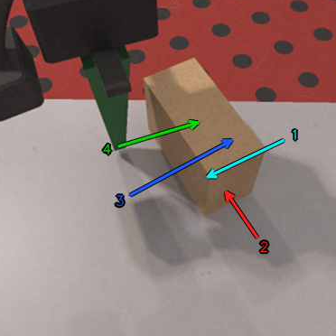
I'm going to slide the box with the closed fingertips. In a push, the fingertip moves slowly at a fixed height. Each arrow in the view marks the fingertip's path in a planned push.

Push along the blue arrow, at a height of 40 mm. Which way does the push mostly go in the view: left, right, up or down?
right

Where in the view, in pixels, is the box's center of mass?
(199, 137)

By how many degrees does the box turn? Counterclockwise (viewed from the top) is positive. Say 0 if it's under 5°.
40
